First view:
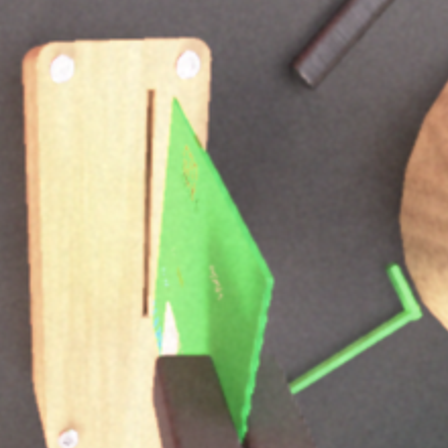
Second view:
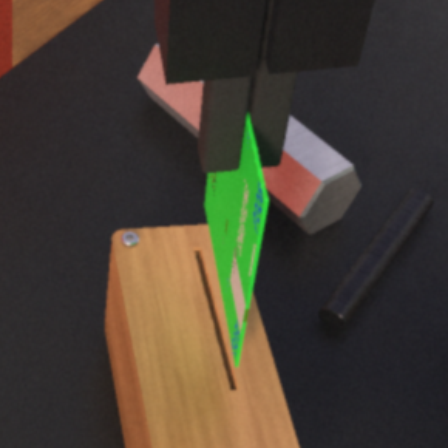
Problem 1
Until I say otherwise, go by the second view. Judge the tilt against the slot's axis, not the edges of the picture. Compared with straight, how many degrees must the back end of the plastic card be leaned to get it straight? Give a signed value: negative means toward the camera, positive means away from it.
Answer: +13°
